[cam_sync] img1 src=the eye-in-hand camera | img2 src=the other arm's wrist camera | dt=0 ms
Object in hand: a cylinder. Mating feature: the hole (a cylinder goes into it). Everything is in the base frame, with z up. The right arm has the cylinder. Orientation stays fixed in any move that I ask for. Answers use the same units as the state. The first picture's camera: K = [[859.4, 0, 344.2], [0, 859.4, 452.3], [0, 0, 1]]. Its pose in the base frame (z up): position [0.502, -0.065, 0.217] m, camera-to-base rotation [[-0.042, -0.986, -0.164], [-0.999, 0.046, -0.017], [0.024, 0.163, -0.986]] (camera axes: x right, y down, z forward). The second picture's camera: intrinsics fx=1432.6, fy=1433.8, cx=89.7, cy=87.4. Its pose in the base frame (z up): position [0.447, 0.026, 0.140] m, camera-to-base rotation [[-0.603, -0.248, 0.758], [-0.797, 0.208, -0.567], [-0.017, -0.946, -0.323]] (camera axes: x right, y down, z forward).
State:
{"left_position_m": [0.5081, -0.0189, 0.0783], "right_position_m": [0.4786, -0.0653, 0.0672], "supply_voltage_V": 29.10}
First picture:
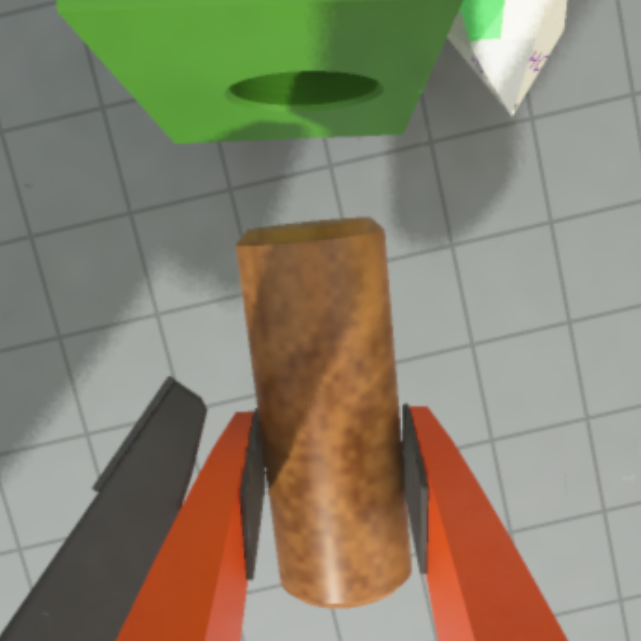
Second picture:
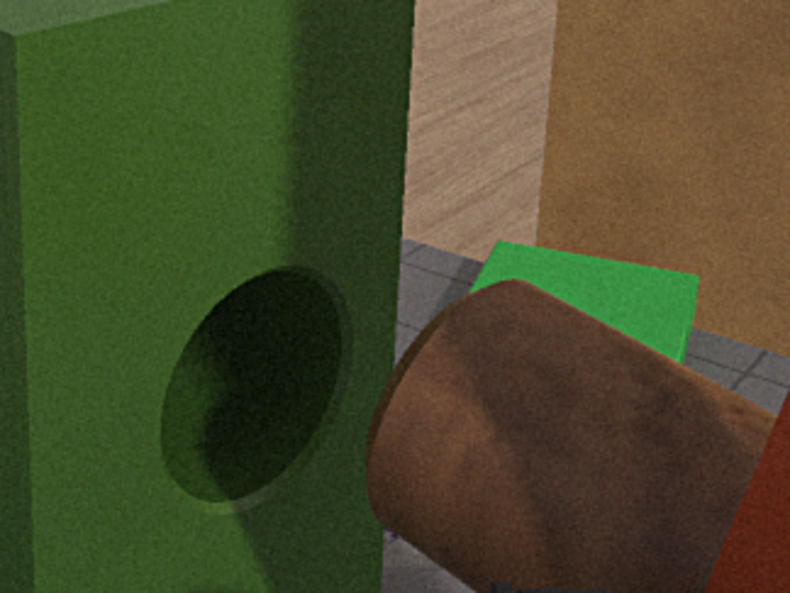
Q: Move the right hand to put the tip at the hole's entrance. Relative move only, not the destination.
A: [0.0223, -0.0002, -0.0101]
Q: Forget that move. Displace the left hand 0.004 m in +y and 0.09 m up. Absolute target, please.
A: [0.5081, -0.0149, 0.1683]
